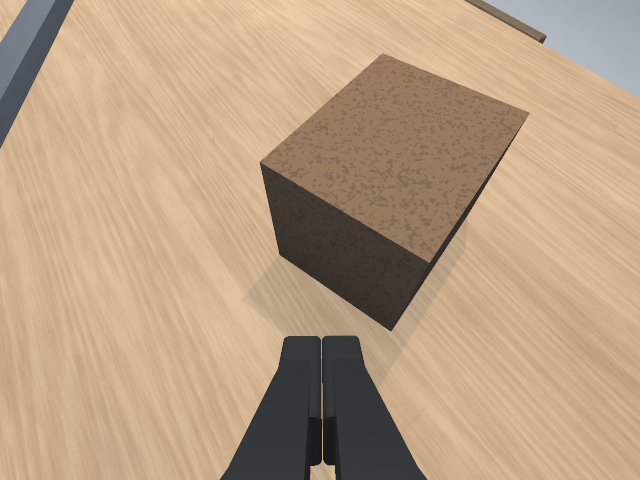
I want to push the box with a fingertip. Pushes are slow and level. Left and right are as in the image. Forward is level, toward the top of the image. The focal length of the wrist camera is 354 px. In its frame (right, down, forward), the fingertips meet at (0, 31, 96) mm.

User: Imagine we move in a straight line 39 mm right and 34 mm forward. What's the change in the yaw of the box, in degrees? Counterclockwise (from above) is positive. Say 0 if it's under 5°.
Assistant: 28
